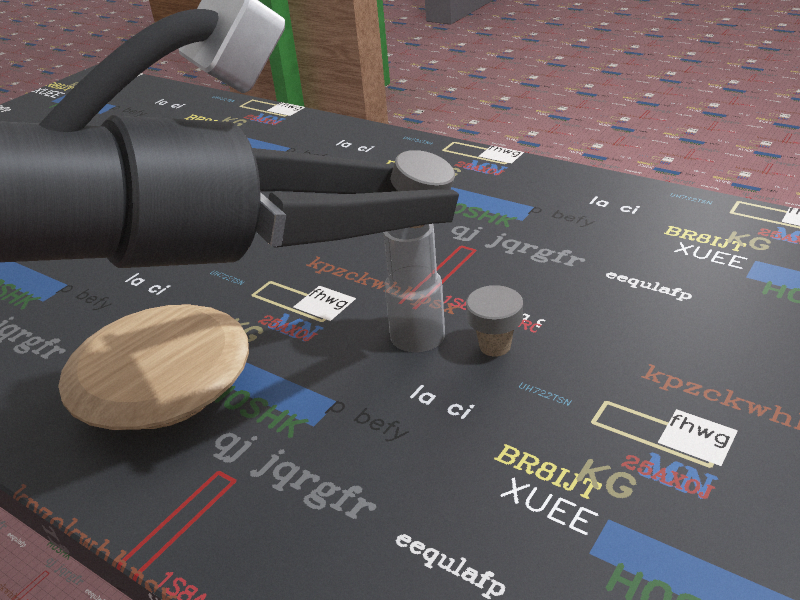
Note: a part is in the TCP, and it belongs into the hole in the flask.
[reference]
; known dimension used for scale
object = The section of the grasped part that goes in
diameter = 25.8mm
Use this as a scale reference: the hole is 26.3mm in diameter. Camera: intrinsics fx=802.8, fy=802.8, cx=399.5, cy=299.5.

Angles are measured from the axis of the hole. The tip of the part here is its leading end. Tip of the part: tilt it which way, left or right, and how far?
18° to the right

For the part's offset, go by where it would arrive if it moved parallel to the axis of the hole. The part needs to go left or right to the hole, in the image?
Left

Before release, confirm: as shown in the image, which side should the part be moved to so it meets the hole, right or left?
Left

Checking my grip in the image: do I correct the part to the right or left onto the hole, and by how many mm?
Left, 1.5 mm

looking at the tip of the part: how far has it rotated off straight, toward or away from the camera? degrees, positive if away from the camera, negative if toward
+5°

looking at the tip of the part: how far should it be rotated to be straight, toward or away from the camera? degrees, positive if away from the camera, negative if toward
-5°

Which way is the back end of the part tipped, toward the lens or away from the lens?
Toward the lens

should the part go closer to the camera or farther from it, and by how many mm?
farther from the camera, 3.6 mm
